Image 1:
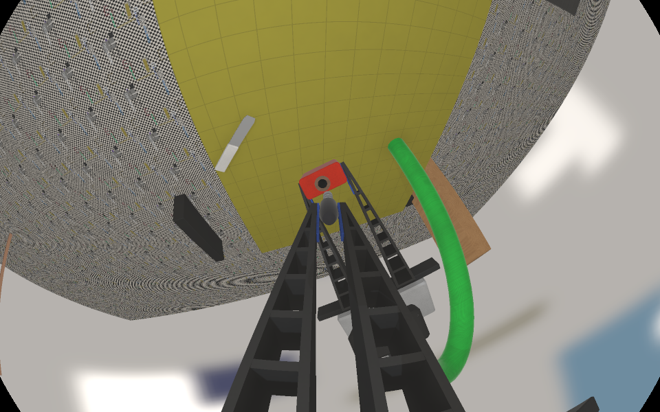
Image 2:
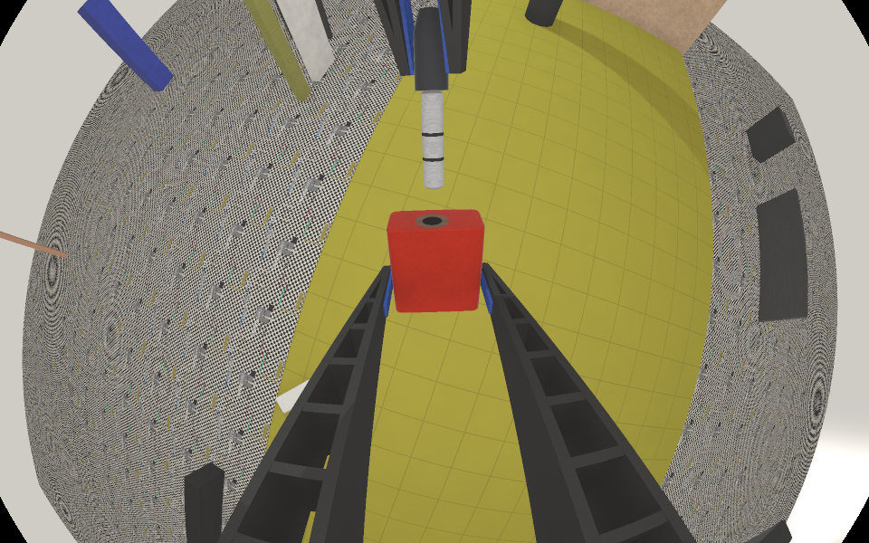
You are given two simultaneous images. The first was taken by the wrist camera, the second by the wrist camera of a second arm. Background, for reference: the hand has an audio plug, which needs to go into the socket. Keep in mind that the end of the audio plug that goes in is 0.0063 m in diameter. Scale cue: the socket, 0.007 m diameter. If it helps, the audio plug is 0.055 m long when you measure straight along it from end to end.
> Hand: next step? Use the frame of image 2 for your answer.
Move the audio plug 1 mm left and 7 mm away from the camera. Then slide it straight in.
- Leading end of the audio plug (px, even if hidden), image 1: (327, 195)
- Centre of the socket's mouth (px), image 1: (322, 183)
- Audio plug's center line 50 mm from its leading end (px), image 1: (328, 215)
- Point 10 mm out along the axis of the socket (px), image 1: (322, 185)
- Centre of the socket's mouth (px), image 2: (432, 220)
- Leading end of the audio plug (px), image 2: (434, 187)
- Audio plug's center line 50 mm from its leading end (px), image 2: (430, 24)
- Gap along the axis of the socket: 15 mm
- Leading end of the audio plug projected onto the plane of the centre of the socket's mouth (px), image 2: (434, 229)
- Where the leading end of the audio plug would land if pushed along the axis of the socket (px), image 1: (327, 191)
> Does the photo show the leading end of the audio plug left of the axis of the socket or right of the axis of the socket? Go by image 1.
Right
